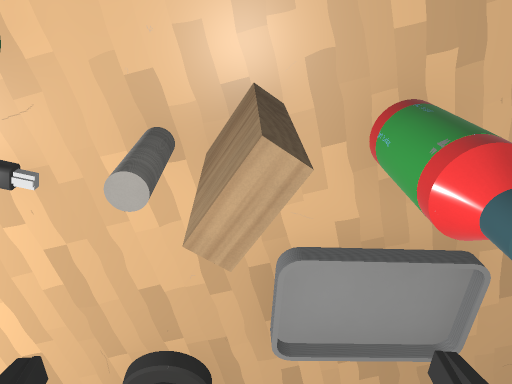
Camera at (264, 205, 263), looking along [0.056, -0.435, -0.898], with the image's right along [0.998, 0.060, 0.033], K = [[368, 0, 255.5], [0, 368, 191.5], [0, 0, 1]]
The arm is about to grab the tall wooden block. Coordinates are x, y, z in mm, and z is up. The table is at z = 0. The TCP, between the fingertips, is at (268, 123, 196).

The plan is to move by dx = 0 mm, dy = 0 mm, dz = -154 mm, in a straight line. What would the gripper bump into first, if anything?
The plastic cylinder

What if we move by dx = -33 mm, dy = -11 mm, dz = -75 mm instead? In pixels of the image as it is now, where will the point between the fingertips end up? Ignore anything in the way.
(168, 237)

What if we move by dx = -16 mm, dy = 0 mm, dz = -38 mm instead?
(194, 270)

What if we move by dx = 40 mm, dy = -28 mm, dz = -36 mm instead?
(342, 334)
